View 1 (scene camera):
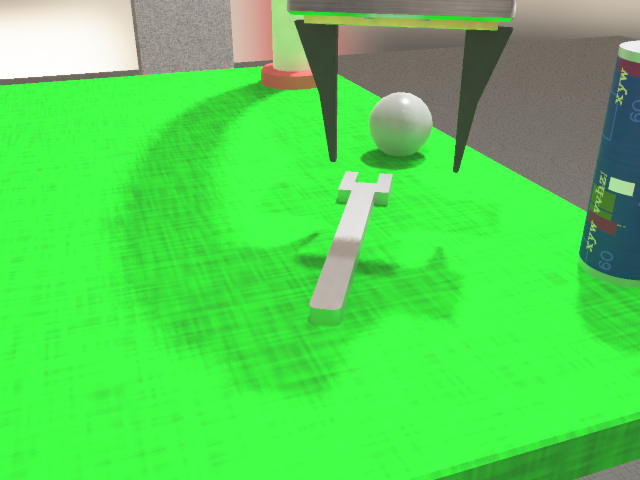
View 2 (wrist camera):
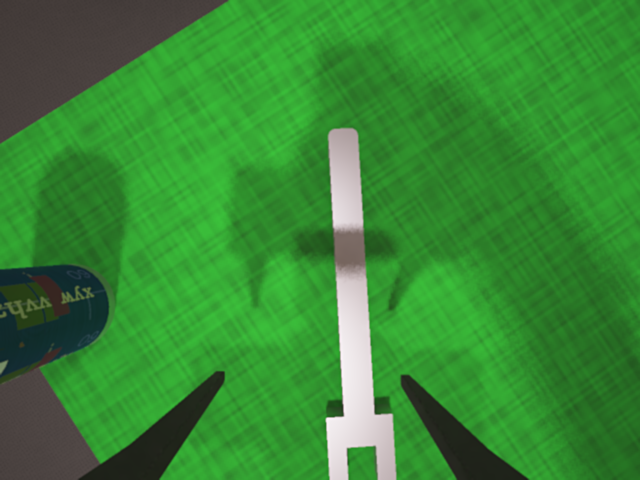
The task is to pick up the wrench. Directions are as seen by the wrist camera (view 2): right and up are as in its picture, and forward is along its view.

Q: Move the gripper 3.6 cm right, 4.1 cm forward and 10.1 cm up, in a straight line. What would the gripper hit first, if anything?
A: Nothing
